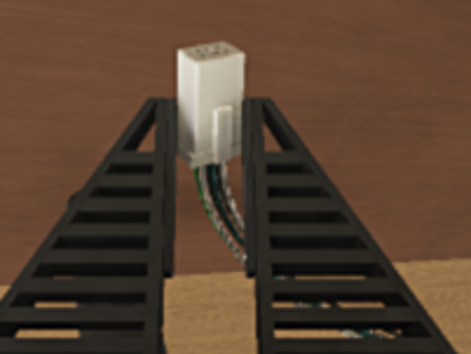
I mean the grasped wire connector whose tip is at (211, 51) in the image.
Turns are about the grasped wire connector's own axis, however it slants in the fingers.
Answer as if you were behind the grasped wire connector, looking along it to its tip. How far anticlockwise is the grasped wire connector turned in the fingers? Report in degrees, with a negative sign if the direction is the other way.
-31

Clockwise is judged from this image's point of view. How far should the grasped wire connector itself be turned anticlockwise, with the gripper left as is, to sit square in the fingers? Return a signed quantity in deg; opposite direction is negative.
-31

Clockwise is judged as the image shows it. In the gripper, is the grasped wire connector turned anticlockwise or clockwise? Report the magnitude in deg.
31° anticlockwise
